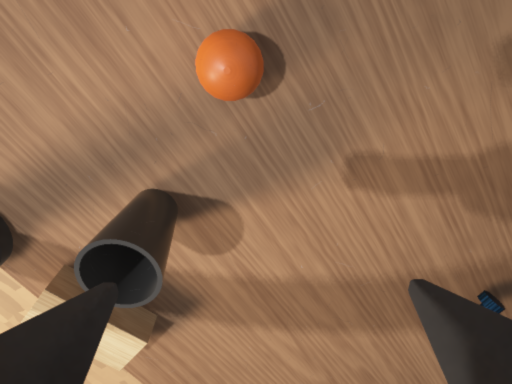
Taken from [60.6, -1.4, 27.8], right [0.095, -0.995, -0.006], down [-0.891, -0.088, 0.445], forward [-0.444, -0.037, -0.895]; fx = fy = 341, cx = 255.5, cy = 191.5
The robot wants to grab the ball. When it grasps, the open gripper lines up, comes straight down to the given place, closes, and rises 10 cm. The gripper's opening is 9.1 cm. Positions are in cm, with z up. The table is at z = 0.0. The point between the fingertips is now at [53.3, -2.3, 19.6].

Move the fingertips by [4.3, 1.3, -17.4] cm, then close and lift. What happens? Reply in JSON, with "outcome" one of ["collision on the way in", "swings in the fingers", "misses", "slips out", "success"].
{"outcome": "success"}

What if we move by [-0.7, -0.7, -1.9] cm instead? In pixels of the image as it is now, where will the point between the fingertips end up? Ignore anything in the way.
[277, 268]

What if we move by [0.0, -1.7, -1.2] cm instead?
[311, 266]
